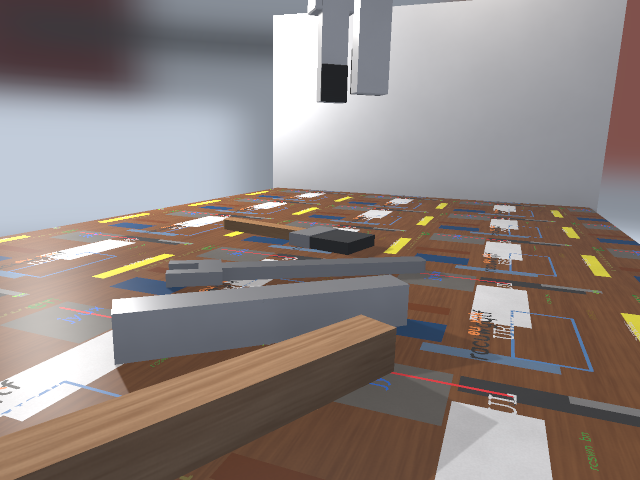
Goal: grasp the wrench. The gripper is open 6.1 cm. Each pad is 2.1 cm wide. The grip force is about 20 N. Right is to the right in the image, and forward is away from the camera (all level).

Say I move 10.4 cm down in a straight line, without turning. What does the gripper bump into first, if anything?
Nothing
